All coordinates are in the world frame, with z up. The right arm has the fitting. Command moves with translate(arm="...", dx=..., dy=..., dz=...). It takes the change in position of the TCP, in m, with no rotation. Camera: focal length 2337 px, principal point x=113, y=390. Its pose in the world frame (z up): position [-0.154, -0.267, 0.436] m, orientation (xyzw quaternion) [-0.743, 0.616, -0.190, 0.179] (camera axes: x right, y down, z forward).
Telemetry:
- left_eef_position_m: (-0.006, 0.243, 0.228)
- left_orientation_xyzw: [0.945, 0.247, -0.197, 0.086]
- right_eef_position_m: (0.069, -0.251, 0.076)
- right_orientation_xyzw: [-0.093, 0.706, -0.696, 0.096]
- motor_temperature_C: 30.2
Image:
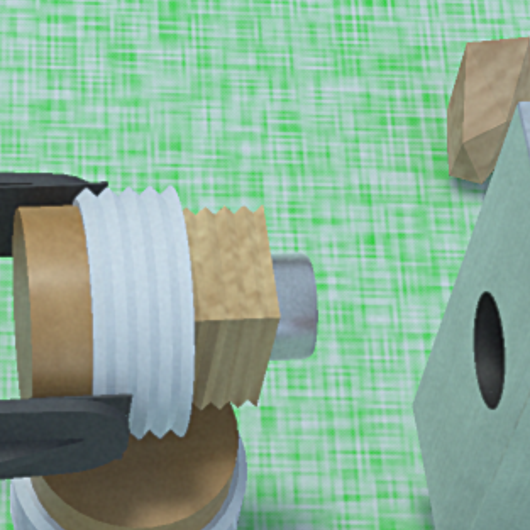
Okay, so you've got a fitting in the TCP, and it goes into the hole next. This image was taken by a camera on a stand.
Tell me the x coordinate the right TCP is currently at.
0.069 m
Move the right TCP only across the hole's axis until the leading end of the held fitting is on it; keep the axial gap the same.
translate(arm="right", dx=-0.018, dy=-0.005, dz=0.011)
